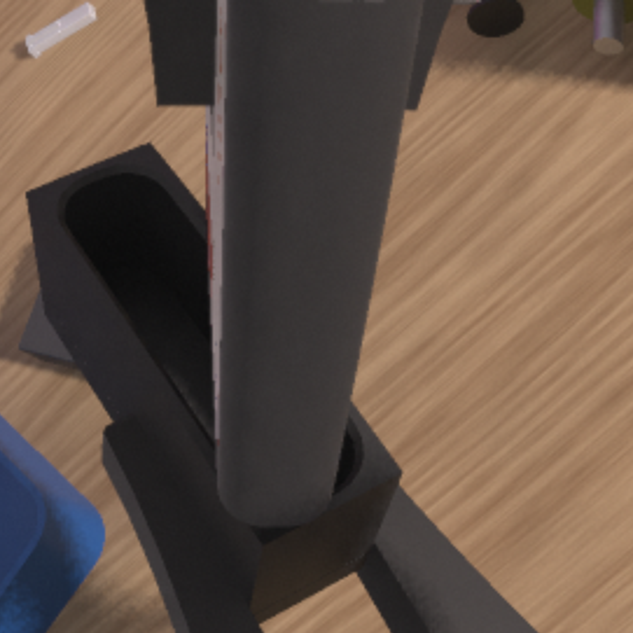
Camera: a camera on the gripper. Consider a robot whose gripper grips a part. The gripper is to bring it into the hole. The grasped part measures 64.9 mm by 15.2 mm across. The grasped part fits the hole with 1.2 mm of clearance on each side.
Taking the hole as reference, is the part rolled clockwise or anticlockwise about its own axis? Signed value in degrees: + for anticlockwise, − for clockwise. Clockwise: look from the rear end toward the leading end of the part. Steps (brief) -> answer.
Across its leading end, its midline runs from [211, 333] to [315, 332]
Matched to the hole, that would run from [218, 352] to [307, 313]
So it's rolled about 29° clockwise
=> -29
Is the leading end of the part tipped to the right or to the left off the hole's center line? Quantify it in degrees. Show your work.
Leading end at [263, 332]
50 mm back along its center line: [282, 51]
If it were straight, that would be at [297, 71]
The difference has a component of 16.0 px to the left
At about 9.19 px/mm, that's 16.0 / 9.19 = 1.7 mm
Its rear end leans asin(1.7 / 50) = 2° that way, so its leading end points to the right
=> Right, 2 deg
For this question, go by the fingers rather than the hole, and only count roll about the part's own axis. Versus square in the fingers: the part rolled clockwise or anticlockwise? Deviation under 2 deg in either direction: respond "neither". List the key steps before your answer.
Across its leading end, its midline runs from [211, 333] to [315, 332]
Square in the fingers, that would run from [211, 333] to [315, 332]
So it's rolled about 0°
=> neither
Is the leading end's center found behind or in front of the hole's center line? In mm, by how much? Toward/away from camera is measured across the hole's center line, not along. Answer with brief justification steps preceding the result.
Leading end at [263, 332], hole at [200, 317]
Gap along the axis ≈ 2.7 mm
Pushed straight in, it lands at [262, 342]
Its miss has a component of 20.0 px toward the viewer
Scale that way ≈ 5.44 px/mm
Offset = 20.0 / 5.44 = 3.7 mm
=> In front, 3.7 mm
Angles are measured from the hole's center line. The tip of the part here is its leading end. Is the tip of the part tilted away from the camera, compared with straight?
No
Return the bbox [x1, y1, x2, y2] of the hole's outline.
[64, 170, 352, 499]
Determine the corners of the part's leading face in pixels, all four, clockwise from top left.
[204, 182], [297, 182], [336, 526], [218, 528]
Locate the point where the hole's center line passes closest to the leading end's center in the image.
[200, 306]
